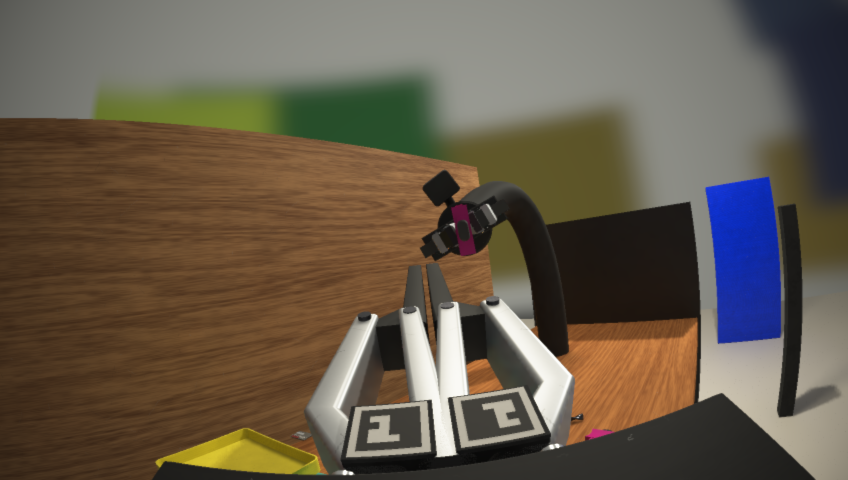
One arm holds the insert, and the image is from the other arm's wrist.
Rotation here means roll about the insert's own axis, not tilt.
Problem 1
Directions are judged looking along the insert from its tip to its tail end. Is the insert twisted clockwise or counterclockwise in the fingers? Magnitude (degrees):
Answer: clockwise, 19 degrees

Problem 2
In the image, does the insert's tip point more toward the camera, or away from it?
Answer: toward

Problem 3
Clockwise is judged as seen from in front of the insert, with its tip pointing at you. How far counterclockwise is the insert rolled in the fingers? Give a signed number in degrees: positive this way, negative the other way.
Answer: -19

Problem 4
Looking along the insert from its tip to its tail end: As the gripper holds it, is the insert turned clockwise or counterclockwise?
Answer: clockwise

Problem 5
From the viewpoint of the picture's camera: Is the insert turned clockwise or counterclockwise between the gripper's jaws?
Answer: clockwise
